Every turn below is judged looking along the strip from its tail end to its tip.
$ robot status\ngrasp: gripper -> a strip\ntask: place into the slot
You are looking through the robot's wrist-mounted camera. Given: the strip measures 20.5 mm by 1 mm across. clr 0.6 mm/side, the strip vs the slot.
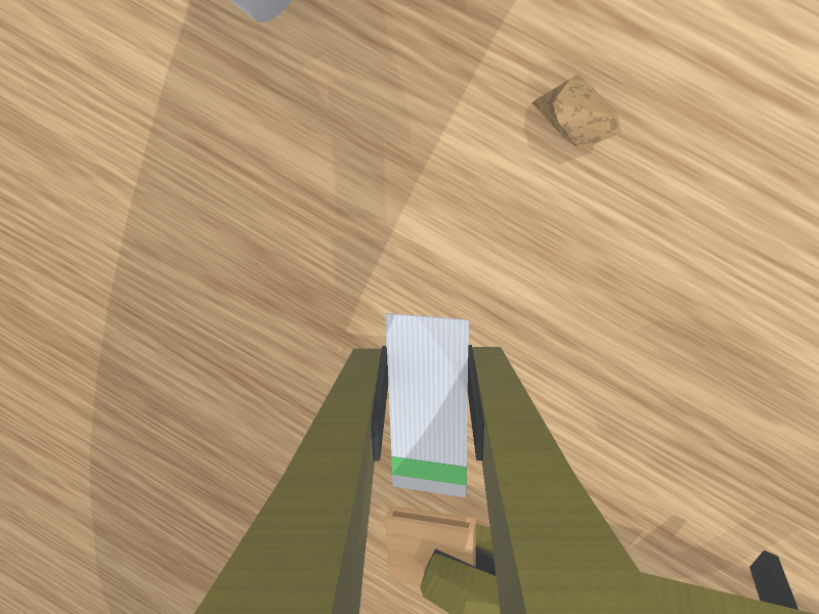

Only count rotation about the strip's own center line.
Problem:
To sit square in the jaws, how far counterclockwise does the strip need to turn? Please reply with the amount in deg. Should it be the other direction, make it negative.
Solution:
13
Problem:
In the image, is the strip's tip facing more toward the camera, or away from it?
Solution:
Away
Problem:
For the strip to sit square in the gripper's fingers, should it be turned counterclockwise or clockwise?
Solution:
Counterclockwise
